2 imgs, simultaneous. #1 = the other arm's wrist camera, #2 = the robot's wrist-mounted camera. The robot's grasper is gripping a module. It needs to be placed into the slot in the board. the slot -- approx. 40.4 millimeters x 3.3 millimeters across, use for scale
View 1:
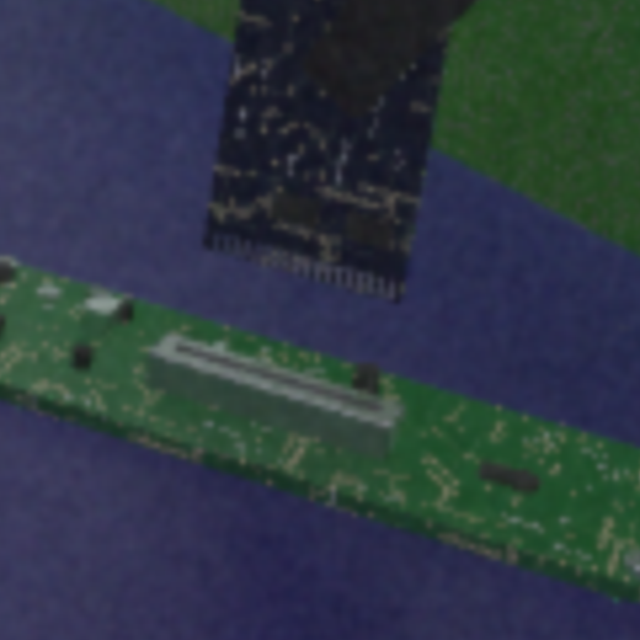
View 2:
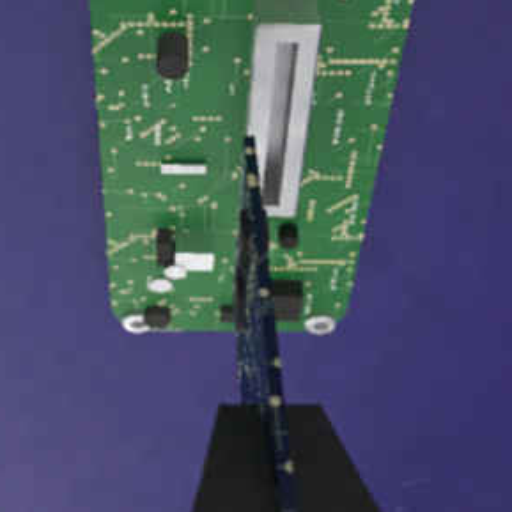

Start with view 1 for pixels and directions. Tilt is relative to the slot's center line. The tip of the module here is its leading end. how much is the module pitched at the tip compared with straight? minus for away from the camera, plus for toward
-2°
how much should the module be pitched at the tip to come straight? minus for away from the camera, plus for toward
+2°
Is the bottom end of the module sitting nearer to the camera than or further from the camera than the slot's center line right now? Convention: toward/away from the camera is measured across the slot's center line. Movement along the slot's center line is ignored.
Further
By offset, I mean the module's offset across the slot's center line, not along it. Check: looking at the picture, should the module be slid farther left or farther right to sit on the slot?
Farther left
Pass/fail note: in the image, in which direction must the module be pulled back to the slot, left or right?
Left
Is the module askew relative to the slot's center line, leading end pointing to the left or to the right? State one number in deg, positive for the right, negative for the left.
1
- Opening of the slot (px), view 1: (275, 377)
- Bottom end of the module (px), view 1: (300, 274)
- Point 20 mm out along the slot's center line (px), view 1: (293, 275)
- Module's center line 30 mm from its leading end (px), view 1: (326, 121)
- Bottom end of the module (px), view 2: (242, 218)
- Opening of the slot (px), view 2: (278, 131)
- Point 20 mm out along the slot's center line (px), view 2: (286, 229)
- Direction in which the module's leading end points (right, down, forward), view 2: [-0.03, -0.70, 0.72]
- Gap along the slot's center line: 17.8 mm
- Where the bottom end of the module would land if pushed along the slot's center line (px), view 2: (238, 132)
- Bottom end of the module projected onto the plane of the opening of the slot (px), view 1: (284, 363)
